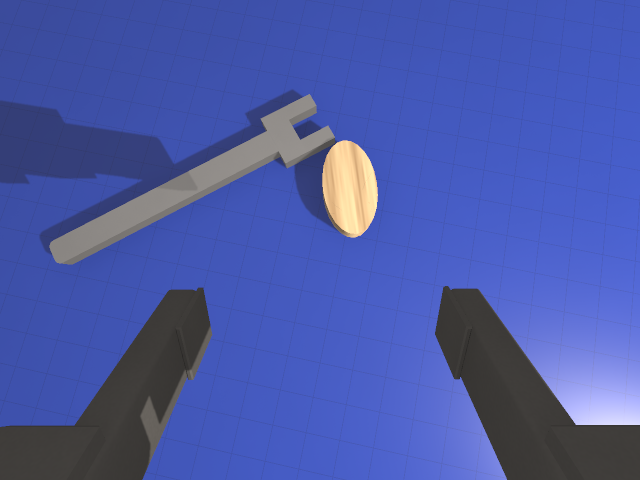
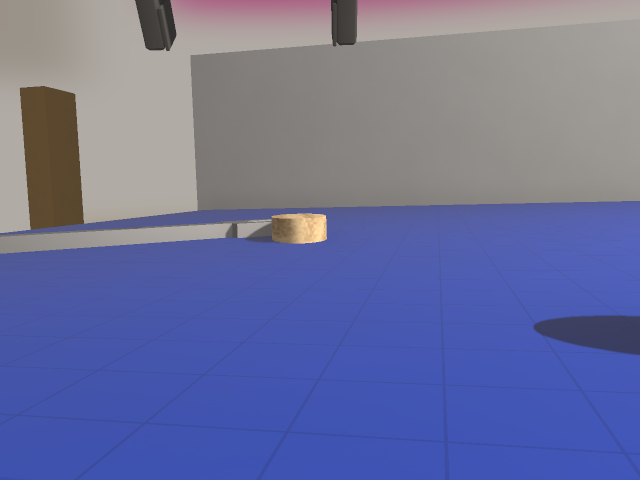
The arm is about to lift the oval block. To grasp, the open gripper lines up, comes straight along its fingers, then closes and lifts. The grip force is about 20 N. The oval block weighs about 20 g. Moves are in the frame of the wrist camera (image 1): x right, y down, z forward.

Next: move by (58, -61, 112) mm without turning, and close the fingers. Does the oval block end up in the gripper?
No.

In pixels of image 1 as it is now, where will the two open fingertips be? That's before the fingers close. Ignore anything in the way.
(342, 191) and (466, 191)

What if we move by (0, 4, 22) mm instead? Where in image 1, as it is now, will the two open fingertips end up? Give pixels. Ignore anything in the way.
(224, 309) and (421, 308)

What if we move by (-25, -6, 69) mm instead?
(203, 276) and (353, 275)

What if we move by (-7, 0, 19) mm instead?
(205, 302) and (405, 301)

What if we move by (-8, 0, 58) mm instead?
(228, 289) and (387, 288)
